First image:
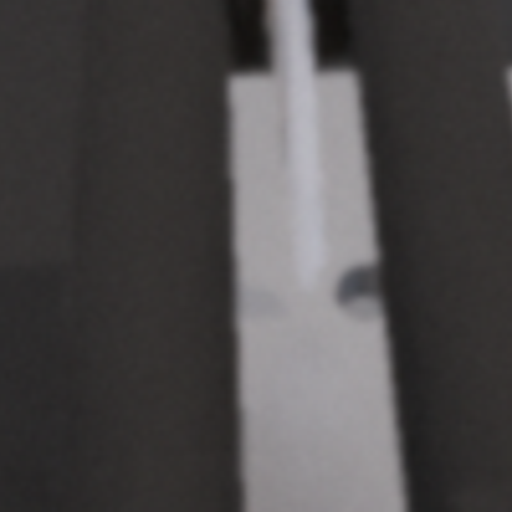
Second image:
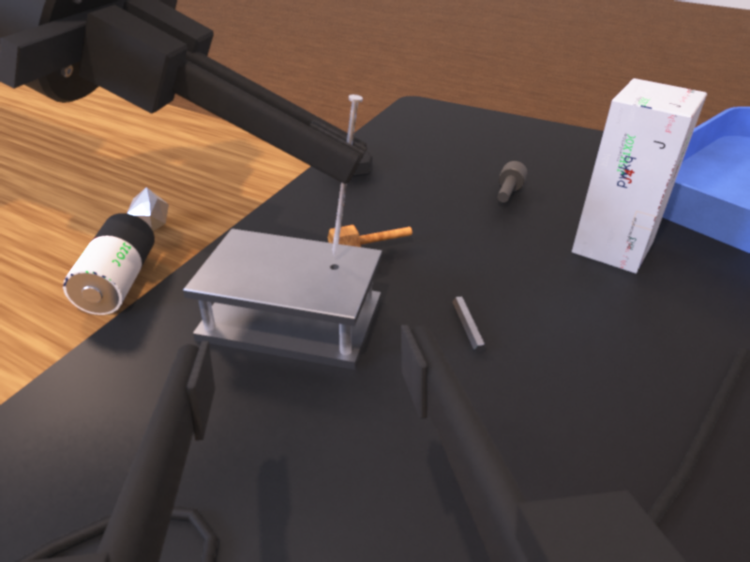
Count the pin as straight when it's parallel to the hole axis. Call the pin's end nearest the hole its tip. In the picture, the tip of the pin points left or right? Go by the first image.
right
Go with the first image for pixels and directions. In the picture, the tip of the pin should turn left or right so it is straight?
left
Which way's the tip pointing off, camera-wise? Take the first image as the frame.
Toward the camera.
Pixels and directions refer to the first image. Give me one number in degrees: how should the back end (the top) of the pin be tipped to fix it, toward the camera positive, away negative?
+7°
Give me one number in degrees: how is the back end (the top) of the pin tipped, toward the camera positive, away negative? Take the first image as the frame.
-7°
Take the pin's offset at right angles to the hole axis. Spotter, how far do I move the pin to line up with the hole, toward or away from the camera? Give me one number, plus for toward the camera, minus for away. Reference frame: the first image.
-1.5 mm
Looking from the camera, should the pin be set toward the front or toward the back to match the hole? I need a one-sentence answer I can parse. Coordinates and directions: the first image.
It should be set toward the back.
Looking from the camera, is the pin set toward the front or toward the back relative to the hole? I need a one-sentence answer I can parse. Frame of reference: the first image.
It is set toward the front.
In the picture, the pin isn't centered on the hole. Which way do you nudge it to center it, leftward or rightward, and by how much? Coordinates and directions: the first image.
Rightward, 3.8 mm
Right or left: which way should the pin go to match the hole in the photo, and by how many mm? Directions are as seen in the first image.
Right, 3.8 mm
